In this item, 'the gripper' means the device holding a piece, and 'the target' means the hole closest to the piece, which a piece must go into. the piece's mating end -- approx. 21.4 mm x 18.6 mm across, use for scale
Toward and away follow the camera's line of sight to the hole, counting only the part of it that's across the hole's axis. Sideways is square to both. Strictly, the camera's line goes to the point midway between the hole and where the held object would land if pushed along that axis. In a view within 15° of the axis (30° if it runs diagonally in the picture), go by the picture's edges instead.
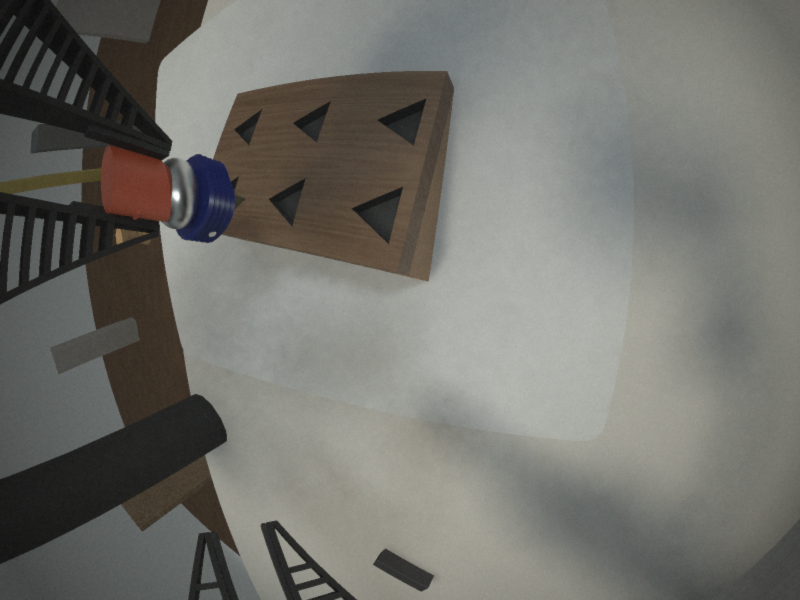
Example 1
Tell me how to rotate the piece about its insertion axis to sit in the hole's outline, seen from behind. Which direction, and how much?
Counterclockwise, 47 degrees
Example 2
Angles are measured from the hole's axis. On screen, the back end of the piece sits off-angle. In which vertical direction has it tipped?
Down
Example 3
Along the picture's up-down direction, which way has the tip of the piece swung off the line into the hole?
Upward
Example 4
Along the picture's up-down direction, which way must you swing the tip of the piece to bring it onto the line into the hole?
Downward
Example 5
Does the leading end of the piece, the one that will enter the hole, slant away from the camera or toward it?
away
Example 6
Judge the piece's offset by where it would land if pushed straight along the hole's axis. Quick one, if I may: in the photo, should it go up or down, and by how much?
Up, 10.3 mm
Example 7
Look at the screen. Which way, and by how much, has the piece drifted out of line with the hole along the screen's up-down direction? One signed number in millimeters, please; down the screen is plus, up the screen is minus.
+10.3 mm
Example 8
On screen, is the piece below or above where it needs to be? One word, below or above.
below
